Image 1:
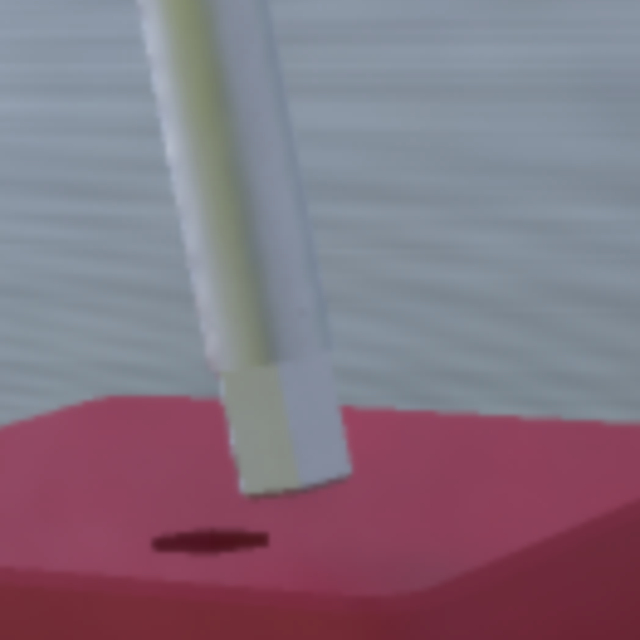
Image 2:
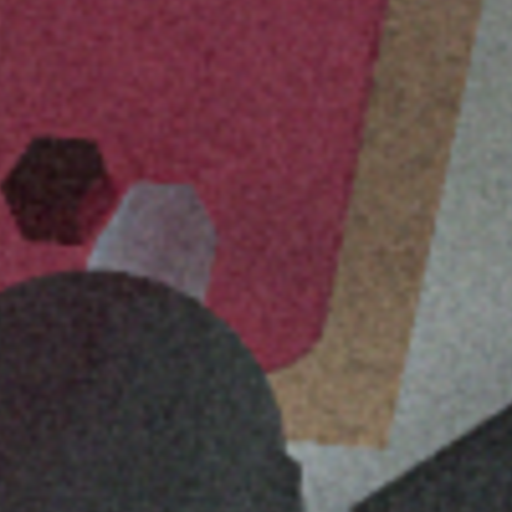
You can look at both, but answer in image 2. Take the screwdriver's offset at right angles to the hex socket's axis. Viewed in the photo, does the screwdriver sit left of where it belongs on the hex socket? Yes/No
No
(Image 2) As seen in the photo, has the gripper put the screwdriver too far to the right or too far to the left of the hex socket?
It has put it too far to the right.
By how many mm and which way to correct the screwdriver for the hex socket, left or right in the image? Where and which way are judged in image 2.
7.7 mm left
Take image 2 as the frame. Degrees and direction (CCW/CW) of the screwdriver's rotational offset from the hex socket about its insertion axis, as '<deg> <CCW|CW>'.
4.7 CCW
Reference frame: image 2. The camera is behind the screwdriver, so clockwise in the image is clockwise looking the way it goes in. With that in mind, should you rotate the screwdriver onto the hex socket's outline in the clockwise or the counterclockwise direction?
Rotate it in the clockwise direction.
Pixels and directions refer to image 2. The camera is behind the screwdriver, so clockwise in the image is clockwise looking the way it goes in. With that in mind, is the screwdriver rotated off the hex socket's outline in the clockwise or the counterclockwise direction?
It's rotated off in the counterclockwise direction.
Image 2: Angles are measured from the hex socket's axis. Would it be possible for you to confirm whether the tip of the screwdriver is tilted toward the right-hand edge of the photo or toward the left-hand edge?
It is tilted toward the right-hand edge.
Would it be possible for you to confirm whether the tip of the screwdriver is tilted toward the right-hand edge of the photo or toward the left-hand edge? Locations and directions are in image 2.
It is tilted toward the right-hand edge.
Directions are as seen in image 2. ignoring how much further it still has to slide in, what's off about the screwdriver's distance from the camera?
it's too far
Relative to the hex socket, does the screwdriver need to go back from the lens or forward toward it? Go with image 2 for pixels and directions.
Forward toward the lens, 4.0 mm.
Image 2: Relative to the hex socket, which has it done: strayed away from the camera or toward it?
away
